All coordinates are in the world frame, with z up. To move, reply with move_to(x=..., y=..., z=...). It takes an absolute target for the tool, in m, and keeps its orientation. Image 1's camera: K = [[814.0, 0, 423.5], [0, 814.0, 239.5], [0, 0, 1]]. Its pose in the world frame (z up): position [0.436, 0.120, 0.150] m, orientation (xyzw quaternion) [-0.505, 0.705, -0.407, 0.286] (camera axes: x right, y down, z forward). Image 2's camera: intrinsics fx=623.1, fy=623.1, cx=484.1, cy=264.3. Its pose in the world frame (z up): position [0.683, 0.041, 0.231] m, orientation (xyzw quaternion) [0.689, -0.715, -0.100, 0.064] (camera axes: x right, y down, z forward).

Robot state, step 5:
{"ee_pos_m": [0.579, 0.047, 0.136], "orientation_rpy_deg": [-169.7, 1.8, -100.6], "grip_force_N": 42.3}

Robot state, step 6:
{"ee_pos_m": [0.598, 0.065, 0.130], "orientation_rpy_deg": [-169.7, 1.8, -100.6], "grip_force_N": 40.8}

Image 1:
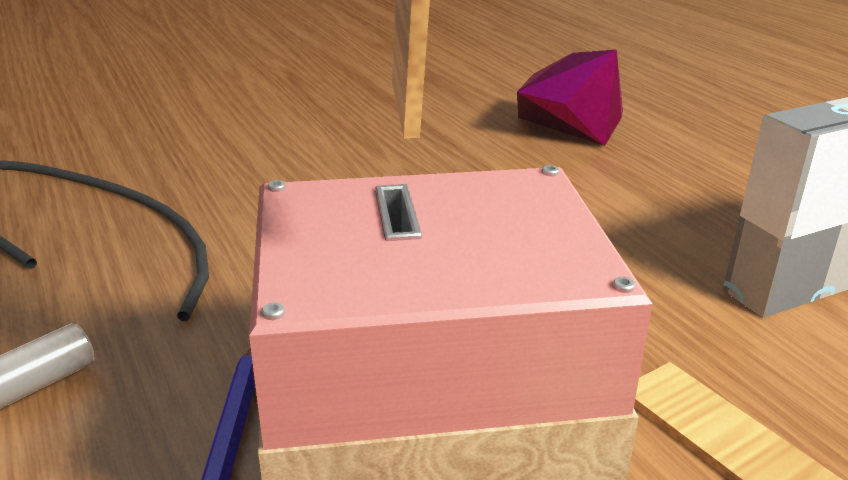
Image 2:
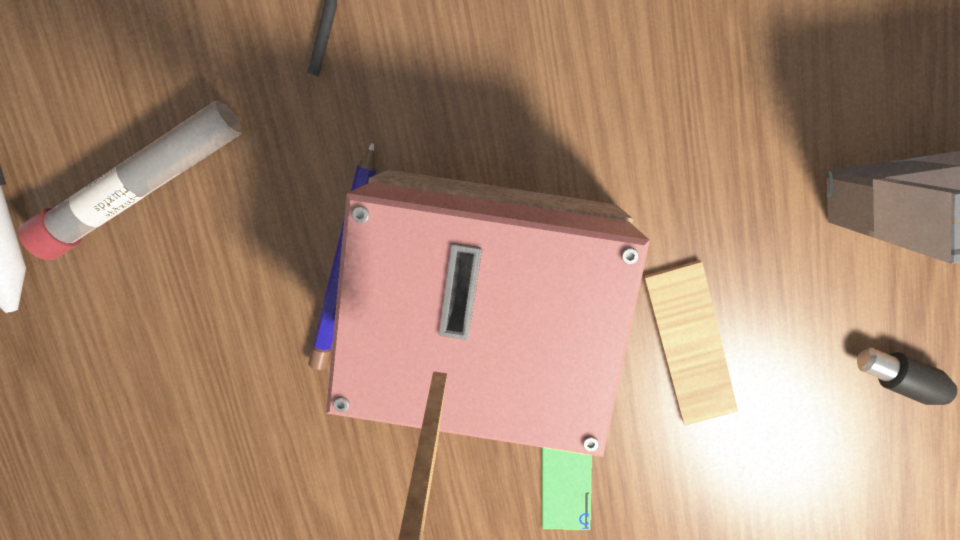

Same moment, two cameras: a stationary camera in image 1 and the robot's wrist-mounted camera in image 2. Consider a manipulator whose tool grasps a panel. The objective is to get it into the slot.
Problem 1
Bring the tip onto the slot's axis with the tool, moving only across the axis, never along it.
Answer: move_to(x=0.619, y=0.061, z=0.130)

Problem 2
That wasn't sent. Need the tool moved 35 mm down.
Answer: move_to(x=0.598, y=0.065, z=0.095)
